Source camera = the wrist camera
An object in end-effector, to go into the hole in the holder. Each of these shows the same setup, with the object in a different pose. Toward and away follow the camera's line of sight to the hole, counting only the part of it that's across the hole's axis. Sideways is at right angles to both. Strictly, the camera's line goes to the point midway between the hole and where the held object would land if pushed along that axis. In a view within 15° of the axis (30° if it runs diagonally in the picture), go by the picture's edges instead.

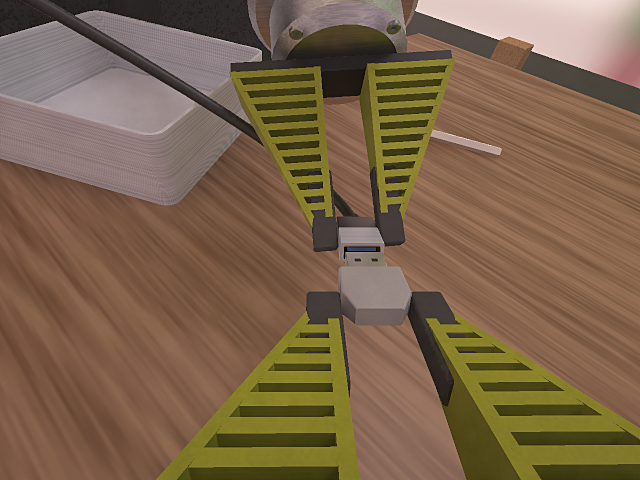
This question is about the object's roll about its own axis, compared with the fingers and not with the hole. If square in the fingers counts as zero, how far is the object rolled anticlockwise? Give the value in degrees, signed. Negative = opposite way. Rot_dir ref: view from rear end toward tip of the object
0
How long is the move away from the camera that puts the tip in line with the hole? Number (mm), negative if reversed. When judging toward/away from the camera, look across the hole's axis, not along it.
0.0
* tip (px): (363, 257)
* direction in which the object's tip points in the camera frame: [-0.01, -0.43, 0.90]

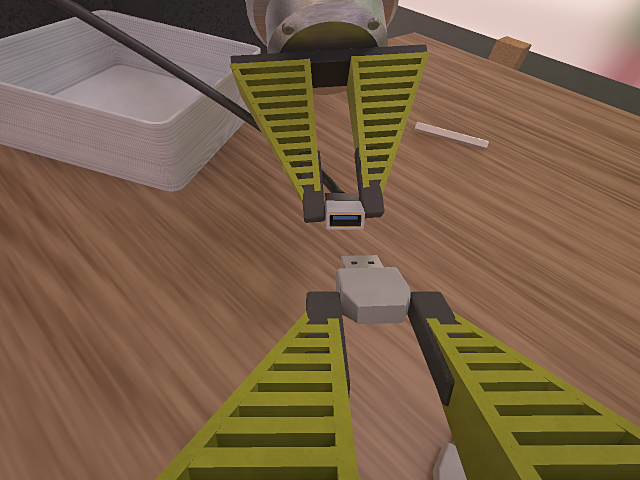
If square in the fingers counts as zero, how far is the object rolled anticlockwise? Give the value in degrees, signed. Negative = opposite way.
0
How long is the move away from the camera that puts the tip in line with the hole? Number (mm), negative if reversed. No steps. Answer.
-5.5
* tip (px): (358, 261)
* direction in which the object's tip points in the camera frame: [-0.07, -0.37, 0.93]

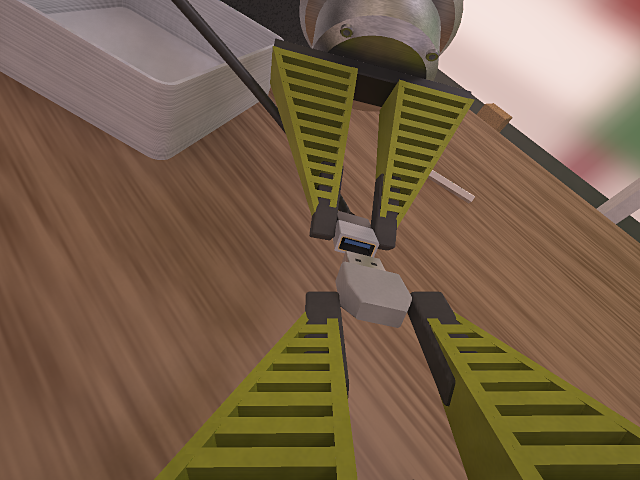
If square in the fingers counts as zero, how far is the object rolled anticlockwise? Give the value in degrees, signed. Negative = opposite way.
-15
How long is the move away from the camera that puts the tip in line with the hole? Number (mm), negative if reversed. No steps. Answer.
0.0
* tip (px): (360, 260)
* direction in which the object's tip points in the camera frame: [-0.05, -0.39, 0.92]

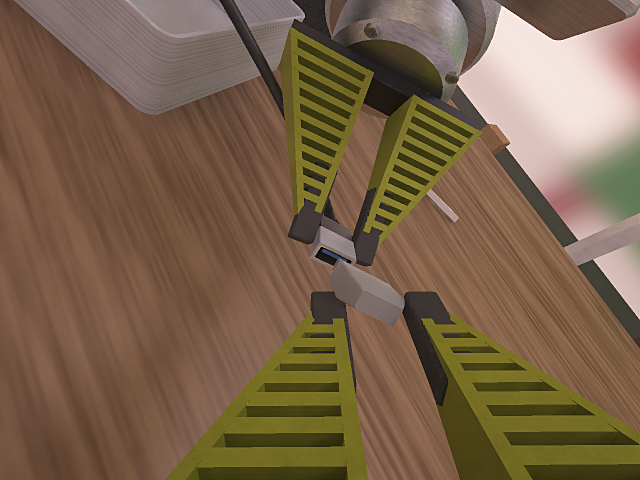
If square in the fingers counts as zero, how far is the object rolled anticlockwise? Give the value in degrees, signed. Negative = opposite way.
-29
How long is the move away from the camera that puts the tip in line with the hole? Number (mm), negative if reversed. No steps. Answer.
-2.3
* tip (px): (350, 271)
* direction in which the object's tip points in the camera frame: [-0.14, -0.21, 0.97]

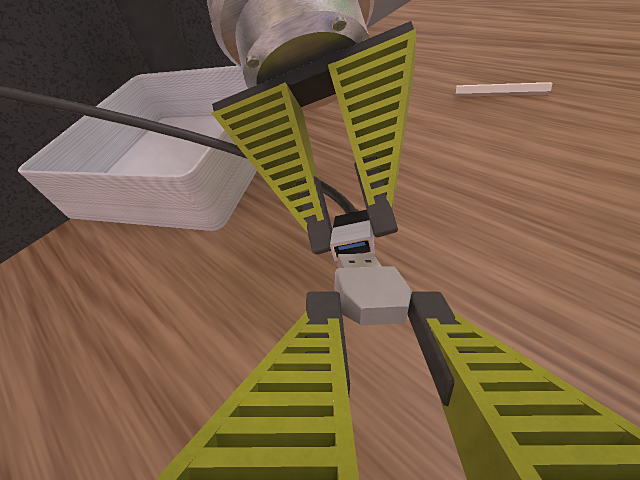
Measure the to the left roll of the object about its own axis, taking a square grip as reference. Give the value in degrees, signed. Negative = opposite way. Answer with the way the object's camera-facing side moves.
-2
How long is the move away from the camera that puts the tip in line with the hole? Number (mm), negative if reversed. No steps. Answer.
0.9
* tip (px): (355, 259)
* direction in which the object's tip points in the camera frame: [-0.14, -0.40, 0.90]

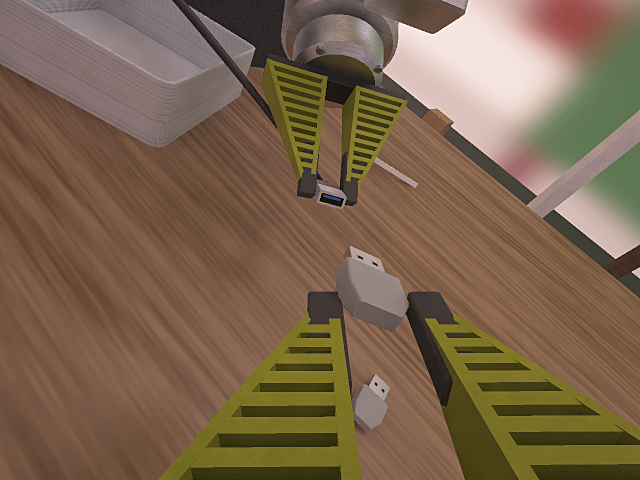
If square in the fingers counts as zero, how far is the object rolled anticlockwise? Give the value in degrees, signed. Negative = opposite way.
-26
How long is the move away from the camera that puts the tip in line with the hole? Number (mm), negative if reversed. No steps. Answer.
3.0
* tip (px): (361, 257)
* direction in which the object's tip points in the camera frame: [-0.01, -0.43, 0.90]

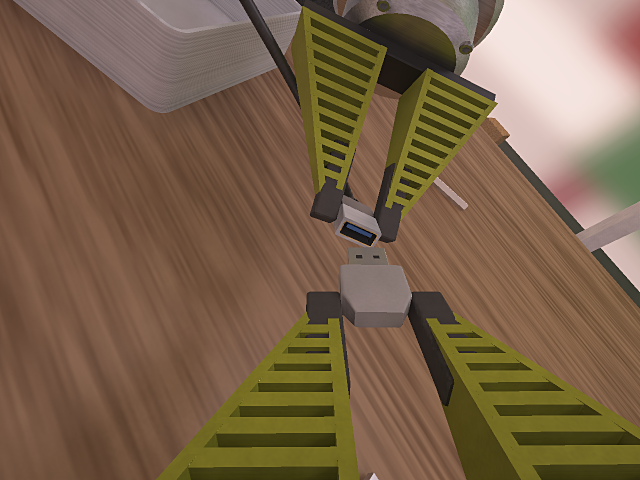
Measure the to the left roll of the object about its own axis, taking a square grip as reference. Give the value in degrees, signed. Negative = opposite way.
0
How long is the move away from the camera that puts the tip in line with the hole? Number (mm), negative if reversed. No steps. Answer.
-3.2
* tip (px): (365, 253)
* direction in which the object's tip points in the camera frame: [0.01, -0.51, 0.86]

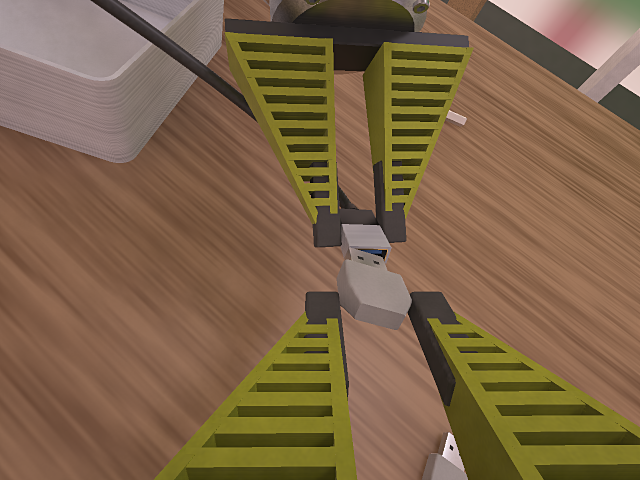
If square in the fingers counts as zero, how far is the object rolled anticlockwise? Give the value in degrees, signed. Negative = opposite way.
-18
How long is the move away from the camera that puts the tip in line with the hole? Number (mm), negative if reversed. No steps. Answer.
1.1
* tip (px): (363, 257)
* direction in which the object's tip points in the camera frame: [-0.01, -0.43, 0.90]
